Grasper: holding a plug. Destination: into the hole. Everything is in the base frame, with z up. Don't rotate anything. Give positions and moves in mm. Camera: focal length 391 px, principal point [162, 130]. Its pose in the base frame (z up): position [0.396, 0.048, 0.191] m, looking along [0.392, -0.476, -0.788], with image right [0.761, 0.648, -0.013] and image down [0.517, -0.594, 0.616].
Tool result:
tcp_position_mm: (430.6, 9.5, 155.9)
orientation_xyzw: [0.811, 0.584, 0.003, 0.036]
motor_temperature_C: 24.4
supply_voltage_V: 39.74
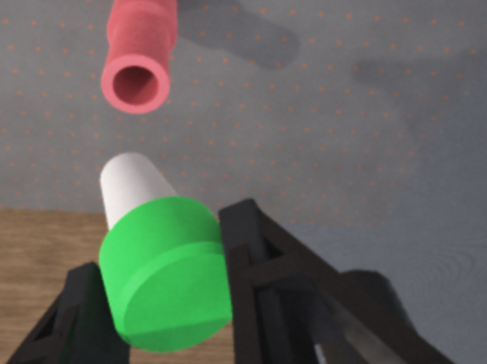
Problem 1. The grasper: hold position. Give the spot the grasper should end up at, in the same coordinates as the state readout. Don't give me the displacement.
(430.6, 9.5, 155.9)

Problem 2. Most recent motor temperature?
24.4 C
